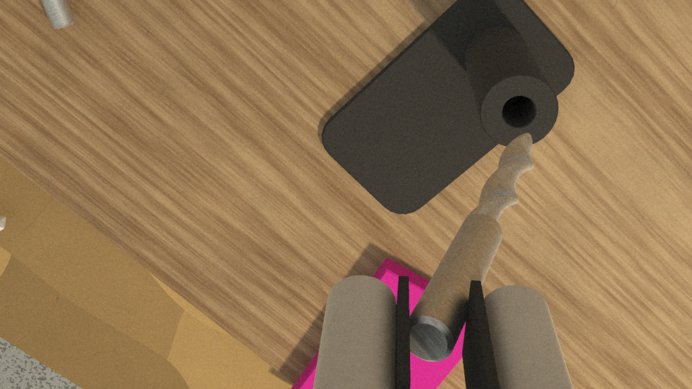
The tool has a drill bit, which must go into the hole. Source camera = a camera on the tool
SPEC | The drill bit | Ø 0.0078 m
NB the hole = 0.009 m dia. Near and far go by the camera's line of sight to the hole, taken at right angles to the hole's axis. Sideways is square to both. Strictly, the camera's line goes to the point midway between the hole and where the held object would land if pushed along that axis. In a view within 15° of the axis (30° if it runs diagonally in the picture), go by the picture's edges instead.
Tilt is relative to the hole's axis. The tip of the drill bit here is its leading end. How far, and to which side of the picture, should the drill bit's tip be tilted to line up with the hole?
16° to the left
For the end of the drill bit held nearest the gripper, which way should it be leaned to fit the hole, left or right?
right
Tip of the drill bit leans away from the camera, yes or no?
Yes
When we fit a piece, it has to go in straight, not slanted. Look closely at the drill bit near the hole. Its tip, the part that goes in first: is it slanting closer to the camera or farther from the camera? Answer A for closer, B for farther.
B
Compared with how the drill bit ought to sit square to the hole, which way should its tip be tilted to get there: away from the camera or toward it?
Toward it
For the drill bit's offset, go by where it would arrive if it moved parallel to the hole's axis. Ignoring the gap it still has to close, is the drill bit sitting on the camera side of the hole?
Yes
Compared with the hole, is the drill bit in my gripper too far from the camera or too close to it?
It's too close to the camera.
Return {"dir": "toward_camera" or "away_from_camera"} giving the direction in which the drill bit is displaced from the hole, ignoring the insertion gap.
{"dir": "toward_camera"}
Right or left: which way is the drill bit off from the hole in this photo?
It's off to the left.
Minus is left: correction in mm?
2.1 mm
